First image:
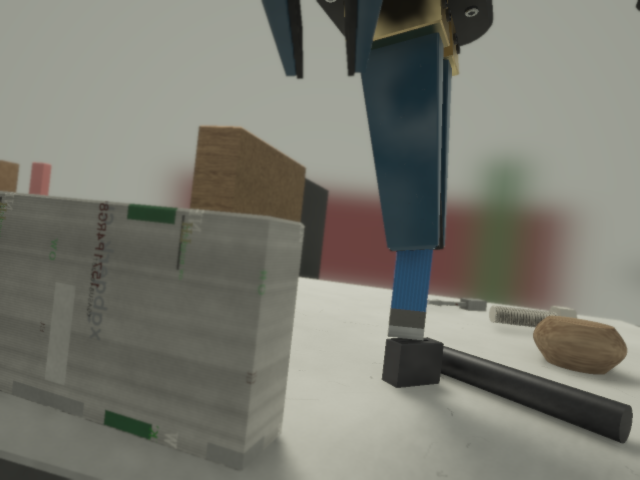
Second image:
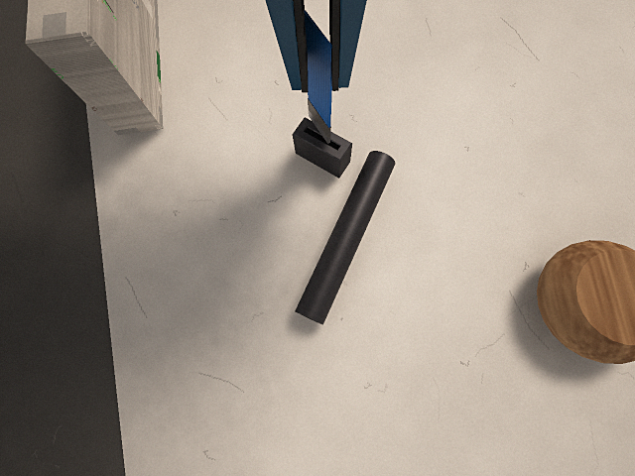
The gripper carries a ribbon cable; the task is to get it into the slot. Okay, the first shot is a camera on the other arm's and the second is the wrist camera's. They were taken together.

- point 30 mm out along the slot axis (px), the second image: x=320, y=81
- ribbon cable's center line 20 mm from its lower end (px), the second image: x=318, y=92
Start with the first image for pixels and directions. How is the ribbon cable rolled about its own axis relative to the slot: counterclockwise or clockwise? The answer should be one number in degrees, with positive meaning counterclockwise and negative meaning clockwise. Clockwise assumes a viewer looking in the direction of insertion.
-26
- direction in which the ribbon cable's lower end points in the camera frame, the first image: [-0.12, 0.99, -0.02]
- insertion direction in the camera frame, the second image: [0.03, 0.25, 0.97]
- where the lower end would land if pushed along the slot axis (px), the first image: x=405, y=338
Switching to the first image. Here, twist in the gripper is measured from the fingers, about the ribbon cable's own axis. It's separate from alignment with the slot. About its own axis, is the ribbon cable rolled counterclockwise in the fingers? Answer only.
yes
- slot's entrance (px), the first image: x=415, y=340
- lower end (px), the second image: x=319, y=129
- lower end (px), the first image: x=405, y=338
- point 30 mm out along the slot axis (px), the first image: x=424, y=255
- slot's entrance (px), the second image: x=322, y=138
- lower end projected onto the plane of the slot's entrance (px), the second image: x=319, y=129
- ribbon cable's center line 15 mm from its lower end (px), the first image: x=409, y=295
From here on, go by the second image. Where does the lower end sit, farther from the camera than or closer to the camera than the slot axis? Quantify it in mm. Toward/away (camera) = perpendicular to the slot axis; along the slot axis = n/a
3.4 mm farther
